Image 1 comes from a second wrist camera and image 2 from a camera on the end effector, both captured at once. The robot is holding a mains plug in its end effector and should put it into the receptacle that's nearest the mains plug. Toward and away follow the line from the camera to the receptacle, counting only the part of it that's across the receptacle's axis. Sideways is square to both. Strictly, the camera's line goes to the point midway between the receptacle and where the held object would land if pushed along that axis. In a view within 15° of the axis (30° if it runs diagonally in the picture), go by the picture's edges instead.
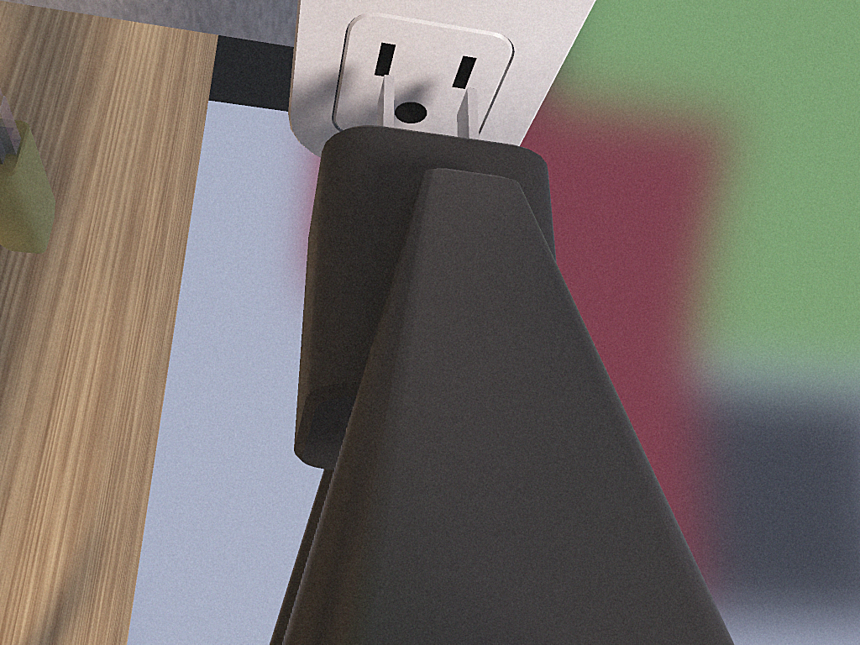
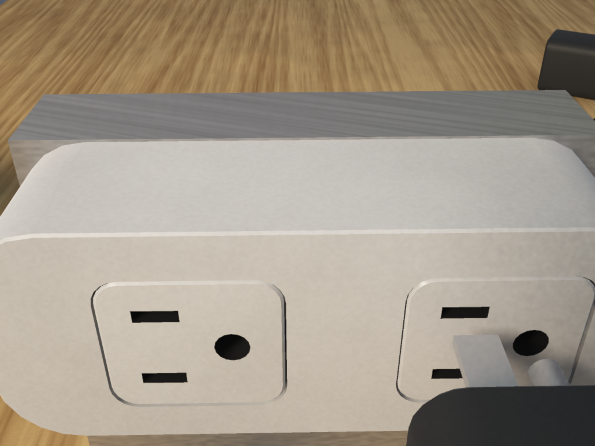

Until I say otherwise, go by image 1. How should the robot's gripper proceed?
It's lined up and straight, so guide it straight in.
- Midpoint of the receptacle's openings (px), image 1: (418, 89)
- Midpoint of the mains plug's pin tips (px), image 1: (419, 116)
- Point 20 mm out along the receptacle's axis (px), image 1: (418, 191)
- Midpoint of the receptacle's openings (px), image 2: (492, 343)
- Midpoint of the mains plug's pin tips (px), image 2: (503, 368)
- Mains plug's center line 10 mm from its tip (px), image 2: (524, 423)
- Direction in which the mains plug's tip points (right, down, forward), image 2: [-0.02, -0.55, 0.84]
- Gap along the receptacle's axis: 5.5 mm
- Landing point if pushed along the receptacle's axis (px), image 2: (493, 342)
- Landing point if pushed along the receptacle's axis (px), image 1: (419, 89)

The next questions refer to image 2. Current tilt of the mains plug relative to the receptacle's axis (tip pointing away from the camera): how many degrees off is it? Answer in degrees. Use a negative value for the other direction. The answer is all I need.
0

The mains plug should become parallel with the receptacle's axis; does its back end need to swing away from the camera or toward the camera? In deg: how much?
0°
